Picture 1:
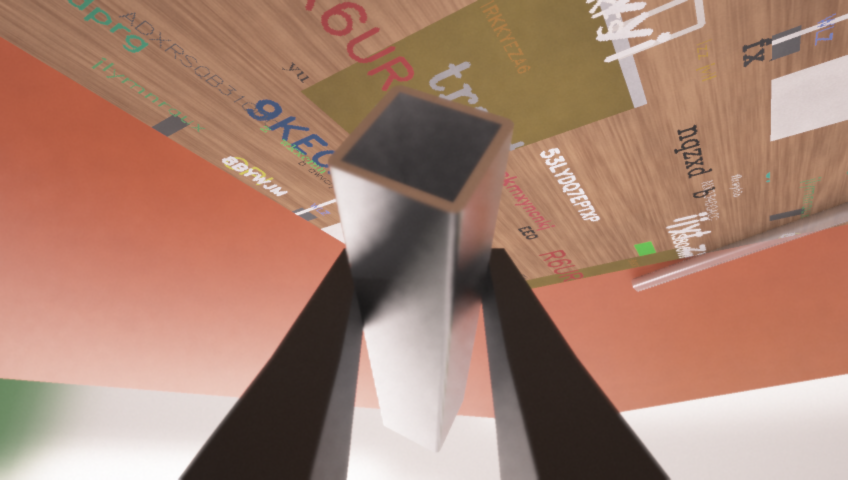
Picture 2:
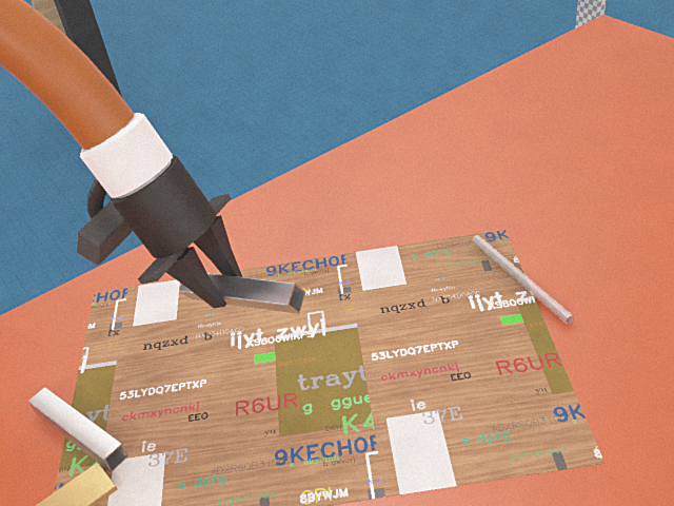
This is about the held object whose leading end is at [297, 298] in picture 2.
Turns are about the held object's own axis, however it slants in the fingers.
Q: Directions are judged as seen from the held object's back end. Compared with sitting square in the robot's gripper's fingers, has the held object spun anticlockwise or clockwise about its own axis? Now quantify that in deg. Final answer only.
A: clockwise, 27 deg
